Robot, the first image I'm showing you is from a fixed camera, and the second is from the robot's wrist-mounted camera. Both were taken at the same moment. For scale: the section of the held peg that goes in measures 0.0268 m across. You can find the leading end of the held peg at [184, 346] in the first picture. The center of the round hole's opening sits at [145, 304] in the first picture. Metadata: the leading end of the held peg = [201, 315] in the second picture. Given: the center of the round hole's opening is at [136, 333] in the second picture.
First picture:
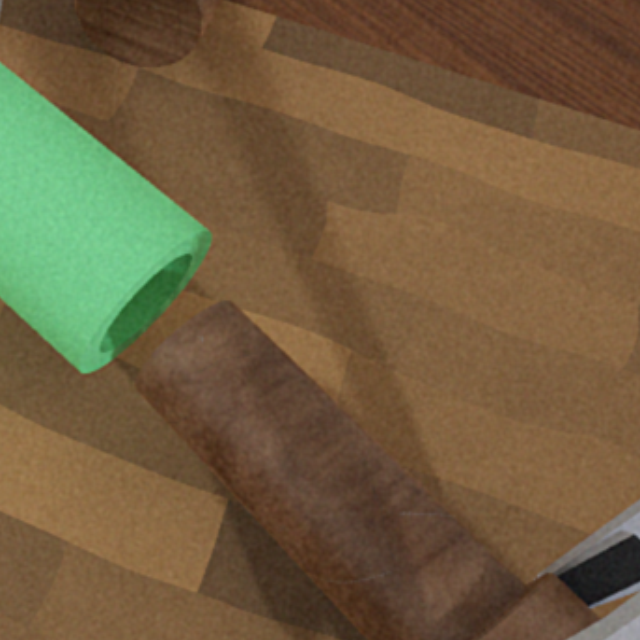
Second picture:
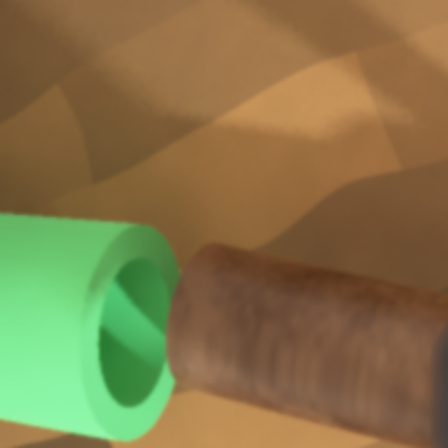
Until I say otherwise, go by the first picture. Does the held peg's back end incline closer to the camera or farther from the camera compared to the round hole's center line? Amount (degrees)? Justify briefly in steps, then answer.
If it were straight, the held peg would be seen about 81° from end-on
It's seen about 75° from end-on
Its back end leans 81 - 75 = 6° closer to the camera, so its leading end points farther from the camera
=> closer, 6°

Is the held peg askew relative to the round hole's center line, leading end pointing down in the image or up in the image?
up

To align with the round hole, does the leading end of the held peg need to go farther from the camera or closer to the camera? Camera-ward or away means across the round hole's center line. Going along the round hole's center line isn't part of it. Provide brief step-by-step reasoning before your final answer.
The first picture: leading end at [184, 346], round hole at [145, 304]
The second picture: leading end at [201, 315], round hole at [136, 333]
Let g be the gap along the axis, d the offset away from the first picture's camera, and s the offset downward in the first picture
s ≈ 1.4 mm
In the first picture it looks 11.8 mm out along the axis: 0.98 g + 0.21 d = 11.8
In the second picture it looks -4.6 mm across the axis (down is positive): -0.83 d + 0.56 s = -4.6
Solving: g = 10.7 mm, d = 6.5 mm
=> closer
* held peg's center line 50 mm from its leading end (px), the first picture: [368, 534]
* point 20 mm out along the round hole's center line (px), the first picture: [220, 369]
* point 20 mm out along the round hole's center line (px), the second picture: [235, 344]
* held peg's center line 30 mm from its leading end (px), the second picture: [354, 353]
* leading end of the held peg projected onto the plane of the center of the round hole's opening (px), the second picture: [151, 309]
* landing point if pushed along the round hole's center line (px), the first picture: [146, 313]
